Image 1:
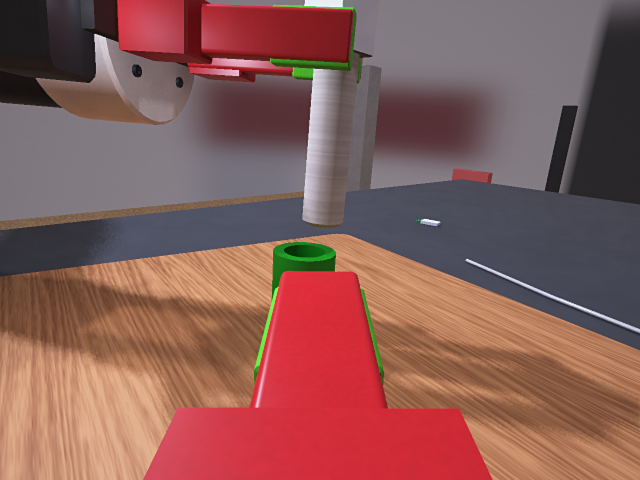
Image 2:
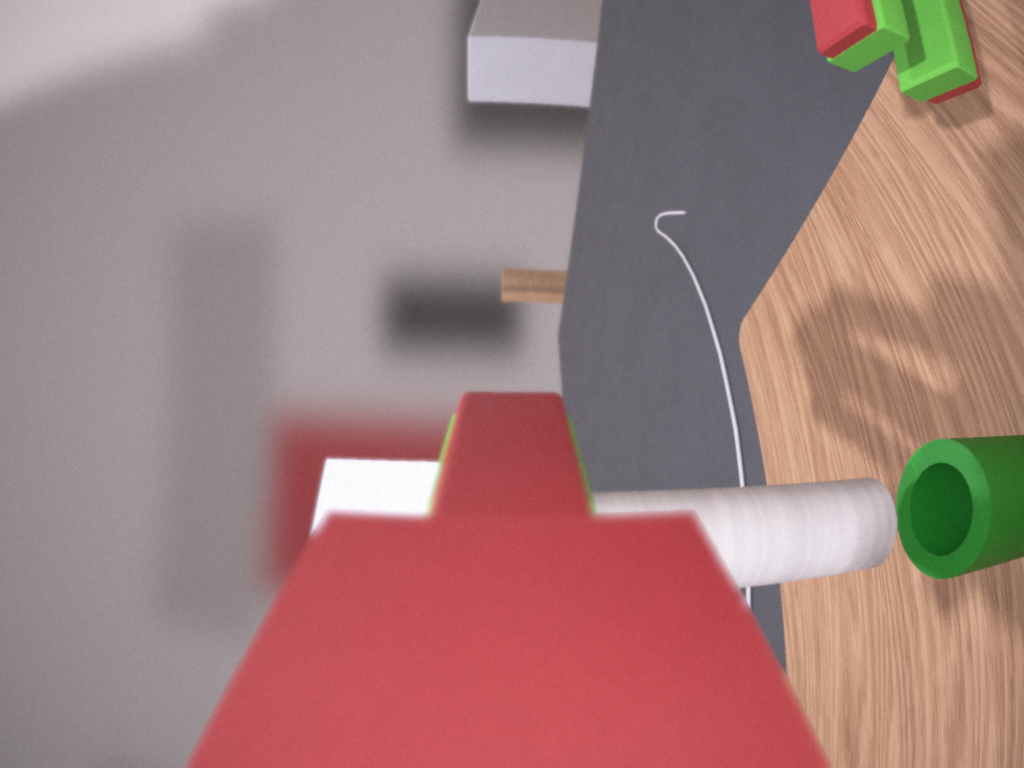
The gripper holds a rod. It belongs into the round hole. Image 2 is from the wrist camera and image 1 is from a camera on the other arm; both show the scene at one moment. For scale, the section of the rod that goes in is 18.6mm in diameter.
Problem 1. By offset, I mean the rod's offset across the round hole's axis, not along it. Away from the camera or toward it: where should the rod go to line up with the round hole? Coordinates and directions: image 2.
Toward it

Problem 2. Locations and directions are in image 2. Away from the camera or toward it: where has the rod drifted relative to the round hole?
Away from it

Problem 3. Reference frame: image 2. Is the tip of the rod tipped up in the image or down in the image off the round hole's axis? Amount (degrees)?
up, 1°

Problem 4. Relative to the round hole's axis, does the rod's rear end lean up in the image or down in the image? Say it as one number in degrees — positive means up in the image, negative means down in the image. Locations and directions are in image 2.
-1

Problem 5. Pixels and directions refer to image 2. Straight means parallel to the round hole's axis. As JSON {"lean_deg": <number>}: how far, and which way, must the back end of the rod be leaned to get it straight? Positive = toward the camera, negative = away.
{"lean_deg": 2}

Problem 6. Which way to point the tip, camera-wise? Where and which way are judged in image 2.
Away from the camera.

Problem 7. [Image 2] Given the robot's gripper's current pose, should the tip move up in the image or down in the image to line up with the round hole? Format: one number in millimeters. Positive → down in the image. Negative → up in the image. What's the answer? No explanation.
-0.8

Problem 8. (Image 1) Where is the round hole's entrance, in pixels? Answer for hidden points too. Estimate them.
x=304, y=250

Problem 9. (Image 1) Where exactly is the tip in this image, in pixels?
x=322, y=224

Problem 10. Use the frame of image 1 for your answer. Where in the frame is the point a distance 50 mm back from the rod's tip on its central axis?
x=332, y=110

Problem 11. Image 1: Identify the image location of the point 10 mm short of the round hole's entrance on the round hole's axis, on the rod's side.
x=305, y=229

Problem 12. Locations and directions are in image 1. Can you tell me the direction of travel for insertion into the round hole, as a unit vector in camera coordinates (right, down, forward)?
[-0.06, 0.96, 0.28]

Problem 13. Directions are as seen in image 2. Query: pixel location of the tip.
x=875, y=522

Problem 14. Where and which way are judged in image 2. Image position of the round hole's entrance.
x=939, y=509

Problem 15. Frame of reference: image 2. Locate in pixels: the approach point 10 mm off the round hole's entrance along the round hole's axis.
x=908, y=513

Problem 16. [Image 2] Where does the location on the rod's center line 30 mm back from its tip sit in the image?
x=751, y=536

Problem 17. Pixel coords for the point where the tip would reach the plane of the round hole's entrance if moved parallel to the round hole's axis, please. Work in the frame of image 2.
x=914, y=516

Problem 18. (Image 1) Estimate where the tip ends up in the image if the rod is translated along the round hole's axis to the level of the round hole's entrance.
x=320, y=249
